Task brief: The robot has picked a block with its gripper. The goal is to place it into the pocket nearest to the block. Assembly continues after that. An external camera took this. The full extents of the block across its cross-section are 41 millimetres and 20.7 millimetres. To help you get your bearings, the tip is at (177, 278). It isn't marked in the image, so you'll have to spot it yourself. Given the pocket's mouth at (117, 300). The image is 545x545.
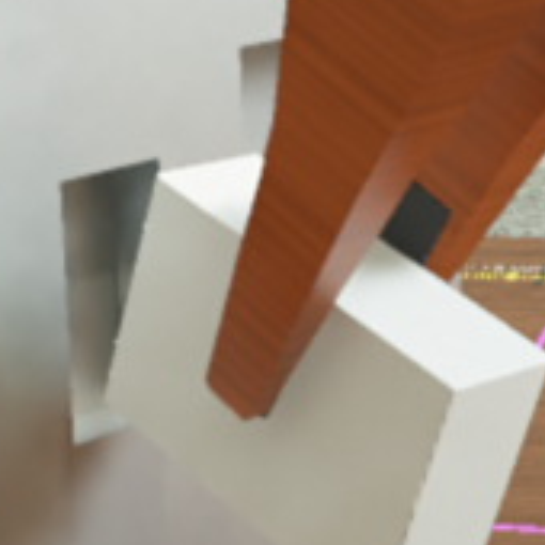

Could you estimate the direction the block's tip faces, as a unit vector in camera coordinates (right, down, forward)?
[-0.62, -0.51, 0.60]

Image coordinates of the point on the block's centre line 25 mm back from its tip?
(283, 358)

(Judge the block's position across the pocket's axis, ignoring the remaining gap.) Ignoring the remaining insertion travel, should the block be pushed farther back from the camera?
Yes.

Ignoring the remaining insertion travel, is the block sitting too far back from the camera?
No.

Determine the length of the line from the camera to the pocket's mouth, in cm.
37.7 cm

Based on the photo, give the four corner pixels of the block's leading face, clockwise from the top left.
(156, 173), (254, 154), (196, 374), (101, 400)

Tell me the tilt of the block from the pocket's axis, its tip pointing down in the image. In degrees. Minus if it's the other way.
-22

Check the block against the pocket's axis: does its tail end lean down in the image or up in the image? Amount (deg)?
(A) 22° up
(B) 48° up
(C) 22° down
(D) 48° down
C

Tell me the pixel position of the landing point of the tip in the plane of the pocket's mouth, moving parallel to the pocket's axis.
(114, 268)

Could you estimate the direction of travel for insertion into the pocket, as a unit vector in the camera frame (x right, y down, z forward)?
[-0.71, -0.16, 0.68]

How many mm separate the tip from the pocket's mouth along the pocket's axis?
13.7 mm

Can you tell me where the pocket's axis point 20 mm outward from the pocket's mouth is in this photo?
(209, 317)

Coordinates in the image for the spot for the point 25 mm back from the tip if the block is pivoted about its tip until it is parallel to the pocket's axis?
(300, 299)

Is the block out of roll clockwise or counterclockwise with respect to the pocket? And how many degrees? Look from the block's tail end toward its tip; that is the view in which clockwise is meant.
0°

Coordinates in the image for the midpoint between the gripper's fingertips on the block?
(293, 381)

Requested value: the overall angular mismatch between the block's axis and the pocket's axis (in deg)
22
